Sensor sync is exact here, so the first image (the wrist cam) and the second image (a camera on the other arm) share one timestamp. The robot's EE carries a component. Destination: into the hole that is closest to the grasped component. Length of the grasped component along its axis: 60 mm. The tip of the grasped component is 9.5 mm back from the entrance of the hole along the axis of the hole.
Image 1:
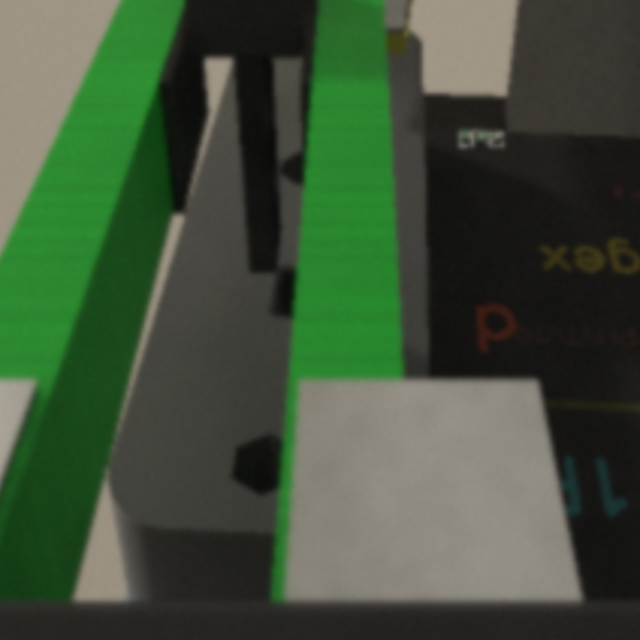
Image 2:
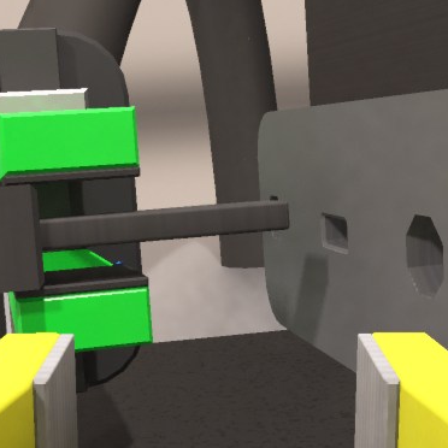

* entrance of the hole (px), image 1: (291, 289)
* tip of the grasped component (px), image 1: (265, 250)
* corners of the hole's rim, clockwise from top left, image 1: (280, 265), (308, 266), (302, 315), (272, 314)
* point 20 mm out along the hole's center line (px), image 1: (288, 198)
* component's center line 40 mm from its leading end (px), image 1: (253, 42)
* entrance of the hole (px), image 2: (333, 232)
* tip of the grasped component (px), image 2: (278, 214)
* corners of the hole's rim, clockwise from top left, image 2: (321, 215), (345, 221), (346, 250), (322, 243)
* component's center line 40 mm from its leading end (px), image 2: (47, 233)
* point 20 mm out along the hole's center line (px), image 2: (223, 243)
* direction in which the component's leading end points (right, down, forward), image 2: [0.97, -0.09, 0.22]
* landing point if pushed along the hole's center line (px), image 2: (330, 209)
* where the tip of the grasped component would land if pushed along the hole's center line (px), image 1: (267, 292)

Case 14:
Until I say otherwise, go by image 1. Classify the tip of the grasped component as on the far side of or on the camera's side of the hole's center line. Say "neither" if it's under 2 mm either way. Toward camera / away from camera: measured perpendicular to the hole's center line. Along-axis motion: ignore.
neither

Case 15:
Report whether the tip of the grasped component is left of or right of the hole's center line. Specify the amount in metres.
left, 0.004 m

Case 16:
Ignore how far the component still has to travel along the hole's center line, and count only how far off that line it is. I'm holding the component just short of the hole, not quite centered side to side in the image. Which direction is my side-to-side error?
Leftward.

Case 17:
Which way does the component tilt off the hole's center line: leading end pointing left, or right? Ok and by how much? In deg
right, 1 degree

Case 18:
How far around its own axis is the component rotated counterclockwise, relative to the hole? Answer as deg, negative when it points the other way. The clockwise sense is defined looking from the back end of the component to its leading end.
3
